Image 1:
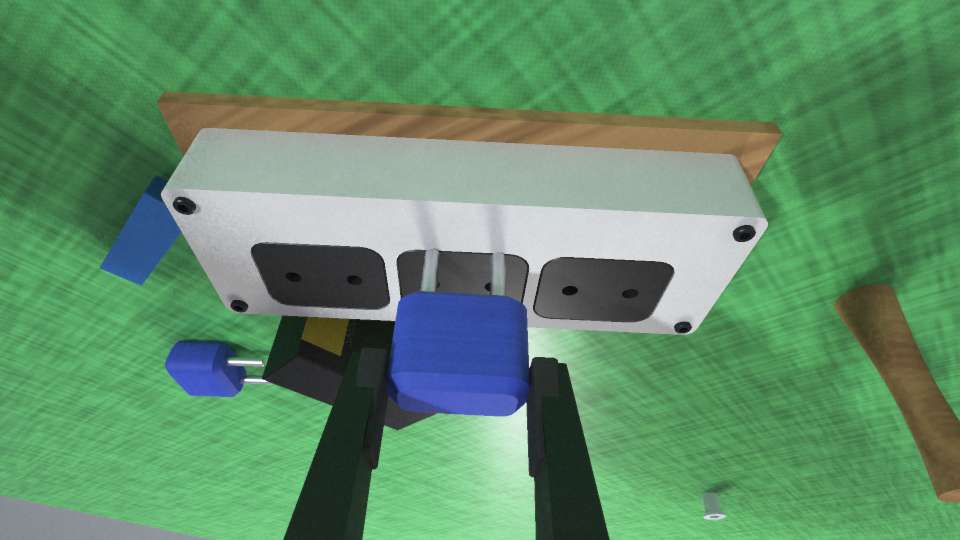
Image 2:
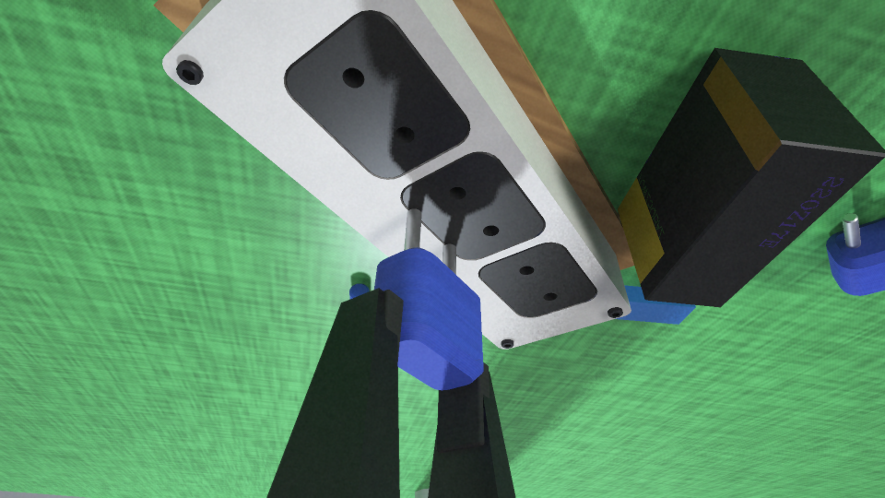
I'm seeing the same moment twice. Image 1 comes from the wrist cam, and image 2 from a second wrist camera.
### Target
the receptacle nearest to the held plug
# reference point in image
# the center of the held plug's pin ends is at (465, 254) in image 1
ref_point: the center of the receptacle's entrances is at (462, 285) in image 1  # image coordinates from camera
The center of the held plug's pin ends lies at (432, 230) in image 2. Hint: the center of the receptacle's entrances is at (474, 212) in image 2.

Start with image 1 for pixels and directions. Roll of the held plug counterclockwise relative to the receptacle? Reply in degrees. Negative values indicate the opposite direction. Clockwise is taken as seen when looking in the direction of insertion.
-1

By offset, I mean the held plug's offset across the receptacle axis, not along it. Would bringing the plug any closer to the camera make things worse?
Yes

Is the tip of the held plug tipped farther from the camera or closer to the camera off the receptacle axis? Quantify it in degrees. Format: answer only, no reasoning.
1° closer
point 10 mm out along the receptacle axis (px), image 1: (460, 311)
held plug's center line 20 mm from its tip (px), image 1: (462, 311)
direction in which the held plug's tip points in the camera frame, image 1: [0.03, -0.78, 0.63]
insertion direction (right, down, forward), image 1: [0.03, -0.77, 0.63]
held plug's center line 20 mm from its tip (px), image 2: (430, 282)
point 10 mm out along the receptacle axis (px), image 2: (475, 238)
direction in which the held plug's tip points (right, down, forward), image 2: [0.02, -0.77, 0.64]
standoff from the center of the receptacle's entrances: 0.2 mm
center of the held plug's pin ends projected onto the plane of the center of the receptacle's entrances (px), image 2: (432, 230)
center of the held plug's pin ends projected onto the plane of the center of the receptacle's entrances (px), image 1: (465, 254)

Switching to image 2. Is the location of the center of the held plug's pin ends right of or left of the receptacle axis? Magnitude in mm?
12.8 mm left

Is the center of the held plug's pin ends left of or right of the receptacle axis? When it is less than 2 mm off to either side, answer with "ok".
left
